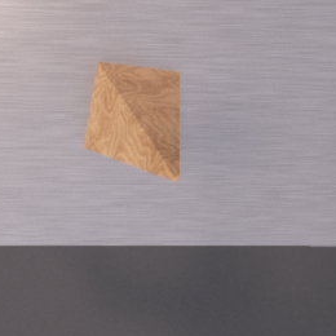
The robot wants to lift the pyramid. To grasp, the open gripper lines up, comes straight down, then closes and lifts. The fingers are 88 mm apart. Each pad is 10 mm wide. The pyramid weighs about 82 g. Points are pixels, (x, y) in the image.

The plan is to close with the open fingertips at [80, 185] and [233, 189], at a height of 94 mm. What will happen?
The fingers miss it, and close on air.
